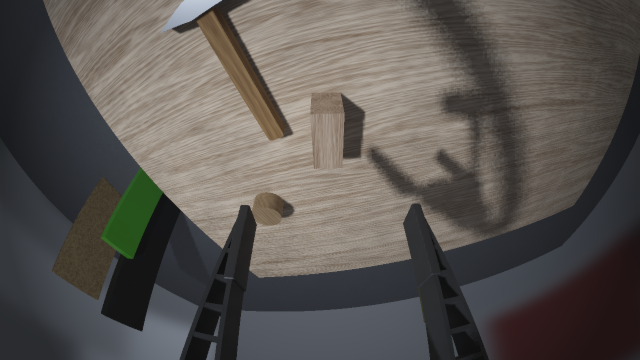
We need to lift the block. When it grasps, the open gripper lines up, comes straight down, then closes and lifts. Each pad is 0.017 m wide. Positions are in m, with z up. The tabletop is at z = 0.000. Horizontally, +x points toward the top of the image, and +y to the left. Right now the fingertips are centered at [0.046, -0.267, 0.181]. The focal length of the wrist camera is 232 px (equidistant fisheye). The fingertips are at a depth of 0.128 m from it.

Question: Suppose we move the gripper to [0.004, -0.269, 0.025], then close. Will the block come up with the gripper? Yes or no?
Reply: Yes
